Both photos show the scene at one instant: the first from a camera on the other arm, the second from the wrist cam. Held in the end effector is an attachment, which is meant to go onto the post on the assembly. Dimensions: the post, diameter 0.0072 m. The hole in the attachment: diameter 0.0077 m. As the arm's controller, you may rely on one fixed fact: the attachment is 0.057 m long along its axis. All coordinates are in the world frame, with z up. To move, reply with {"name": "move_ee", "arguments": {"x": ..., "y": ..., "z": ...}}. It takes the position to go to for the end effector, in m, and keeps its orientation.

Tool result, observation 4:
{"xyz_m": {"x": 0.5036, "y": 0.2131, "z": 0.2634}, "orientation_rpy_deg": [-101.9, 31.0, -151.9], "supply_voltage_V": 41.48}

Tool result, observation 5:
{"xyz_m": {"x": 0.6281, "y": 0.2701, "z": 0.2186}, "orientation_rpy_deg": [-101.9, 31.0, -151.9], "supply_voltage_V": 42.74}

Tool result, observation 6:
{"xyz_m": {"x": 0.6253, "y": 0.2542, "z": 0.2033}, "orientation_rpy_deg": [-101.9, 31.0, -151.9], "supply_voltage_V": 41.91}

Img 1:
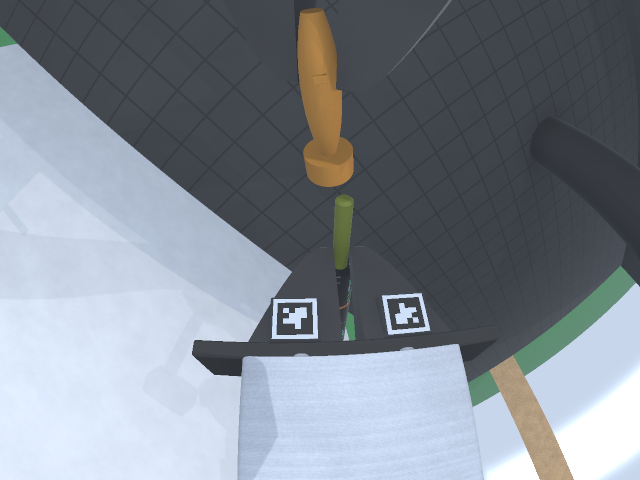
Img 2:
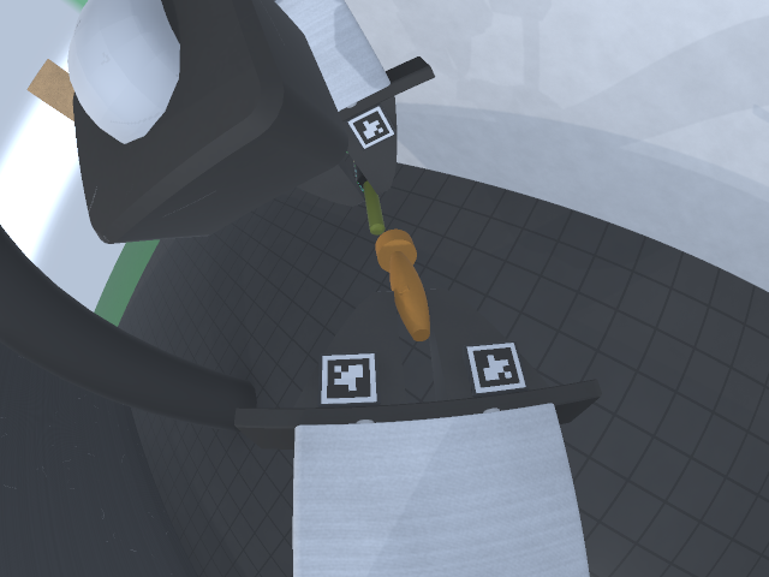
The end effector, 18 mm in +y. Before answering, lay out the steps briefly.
Now at {"x": 0.6253, "y": 0.2542, "z": 0.2033}
Move by {"x": 0.0000, "y": 0.0180, "z": 0.0000}
x: 0.6253 + 0.0000 = 0.6253
y: 0.2542 + 0.0180 = 0.2722
z: 0.2033 + 0.0000 = 0.2033
So: {"name": "move_ee", "arguments": {"x": 0.6253, "y": 0.2722, "z": 0.2033}}

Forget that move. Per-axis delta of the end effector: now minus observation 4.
{"x": 0.1217, "y": 0.0411, "z": -0.0601}
